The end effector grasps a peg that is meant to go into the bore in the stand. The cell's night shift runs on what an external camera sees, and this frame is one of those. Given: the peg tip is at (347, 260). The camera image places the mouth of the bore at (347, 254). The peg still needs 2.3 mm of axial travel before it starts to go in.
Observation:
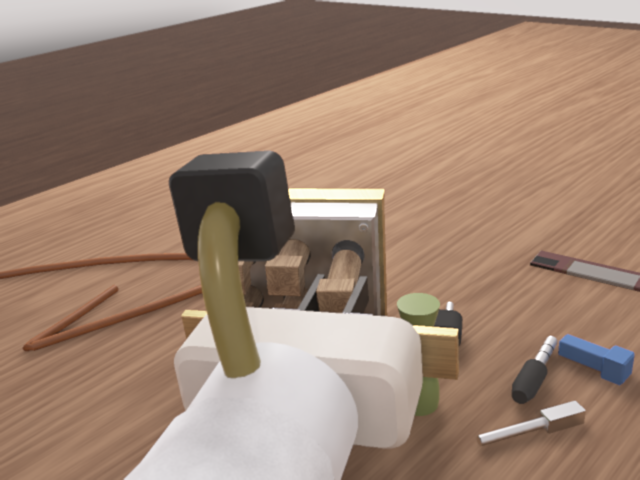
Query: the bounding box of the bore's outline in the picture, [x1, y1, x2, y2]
[332, 240, 363, 268]
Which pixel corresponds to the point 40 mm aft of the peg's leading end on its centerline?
(337, 298)
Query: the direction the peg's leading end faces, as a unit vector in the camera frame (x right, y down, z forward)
[0.15, -0.44, 0.88]
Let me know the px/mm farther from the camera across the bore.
1.6
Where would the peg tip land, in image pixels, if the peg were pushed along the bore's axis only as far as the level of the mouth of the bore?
(347, 258)
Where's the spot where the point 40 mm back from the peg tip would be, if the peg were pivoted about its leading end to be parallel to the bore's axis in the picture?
(336, 298)
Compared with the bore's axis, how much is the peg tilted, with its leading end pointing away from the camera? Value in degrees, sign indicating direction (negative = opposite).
0
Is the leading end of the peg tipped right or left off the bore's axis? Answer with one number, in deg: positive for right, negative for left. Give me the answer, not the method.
-1
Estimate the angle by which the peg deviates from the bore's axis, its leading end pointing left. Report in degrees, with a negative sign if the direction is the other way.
1
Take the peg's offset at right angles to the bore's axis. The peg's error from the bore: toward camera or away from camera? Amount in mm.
Away from camera, 2.4 mm.
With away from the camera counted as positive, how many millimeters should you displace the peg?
-2.4 mm
